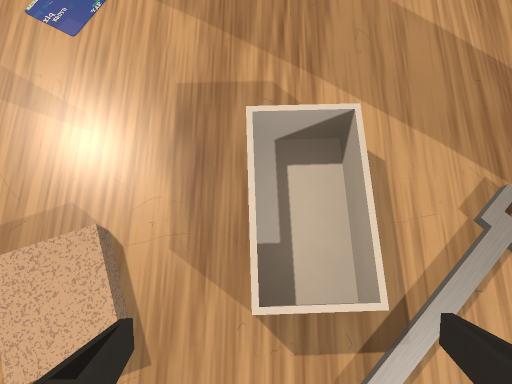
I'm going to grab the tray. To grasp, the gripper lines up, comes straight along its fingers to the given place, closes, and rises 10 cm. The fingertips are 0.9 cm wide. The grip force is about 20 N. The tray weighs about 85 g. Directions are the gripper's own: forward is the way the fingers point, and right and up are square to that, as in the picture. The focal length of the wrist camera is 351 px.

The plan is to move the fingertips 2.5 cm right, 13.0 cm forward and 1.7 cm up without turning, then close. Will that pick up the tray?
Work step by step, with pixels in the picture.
Open fingertips: (238, 201) and (373, 199)
Their height above the table: 2.7 cm
Way in: clear.
The fingers overlap it by 2.2 cm from their tips.
Width at the pads: 7.4 cm
Once gripped, the pads press on it head-on.
Weight: about 85 g
Center of mass: (304, 210)
The pads can hold that.
Answer: Yes.

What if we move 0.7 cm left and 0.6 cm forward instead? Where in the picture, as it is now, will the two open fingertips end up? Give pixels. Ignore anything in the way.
(117, 322) and (406, 318)

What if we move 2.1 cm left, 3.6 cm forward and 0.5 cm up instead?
(108, 273) and (337, 270)

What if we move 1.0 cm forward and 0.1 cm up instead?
(143, 313) and (423, 309)

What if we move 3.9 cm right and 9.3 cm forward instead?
(261, 242) and (420, 240)

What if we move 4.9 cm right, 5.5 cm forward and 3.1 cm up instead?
(285, 195) and (488, 193)

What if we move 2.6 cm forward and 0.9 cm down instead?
(158, 319) and (400, 315)

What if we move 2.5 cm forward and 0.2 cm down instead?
(156, 300) and (402, 297)
